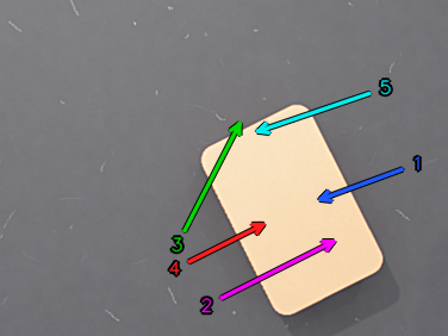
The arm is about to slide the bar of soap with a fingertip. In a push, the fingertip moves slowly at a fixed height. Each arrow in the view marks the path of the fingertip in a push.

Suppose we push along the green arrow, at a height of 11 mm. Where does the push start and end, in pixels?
From (184, 230) to (239, 123)

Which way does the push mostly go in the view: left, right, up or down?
up

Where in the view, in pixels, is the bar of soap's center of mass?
(288, 209)

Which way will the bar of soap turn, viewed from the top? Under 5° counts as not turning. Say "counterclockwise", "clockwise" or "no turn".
clockwise
